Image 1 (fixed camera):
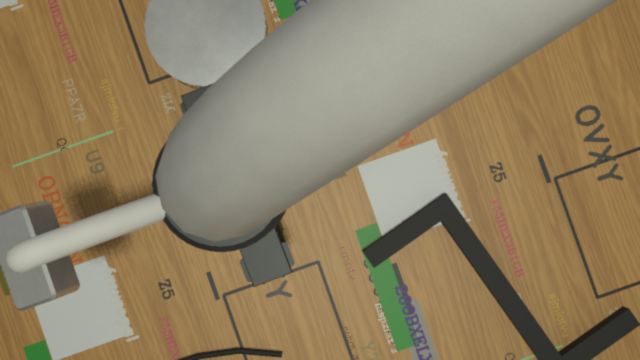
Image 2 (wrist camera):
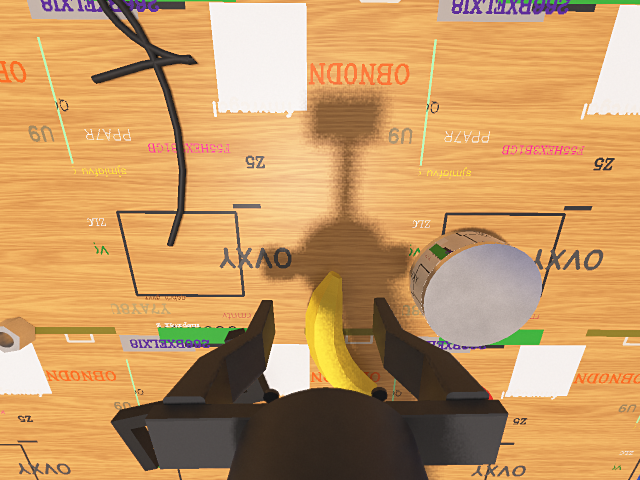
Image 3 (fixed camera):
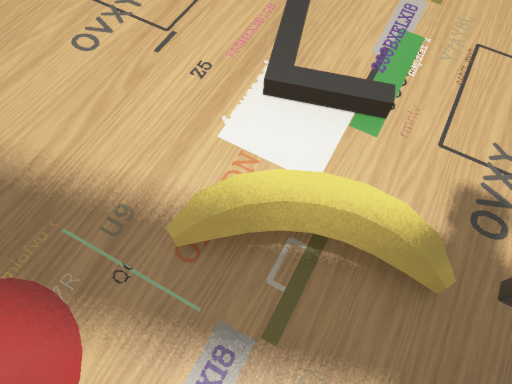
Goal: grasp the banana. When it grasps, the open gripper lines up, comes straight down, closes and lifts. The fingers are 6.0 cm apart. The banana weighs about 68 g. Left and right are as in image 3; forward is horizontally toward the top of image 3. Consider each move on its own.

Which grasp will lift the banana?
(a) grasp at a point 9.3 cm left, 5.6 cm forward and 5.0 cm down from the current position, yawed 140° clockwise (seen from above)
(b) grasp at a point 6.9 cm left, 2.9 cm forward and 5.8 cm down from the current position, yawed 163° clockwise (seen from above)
(b)
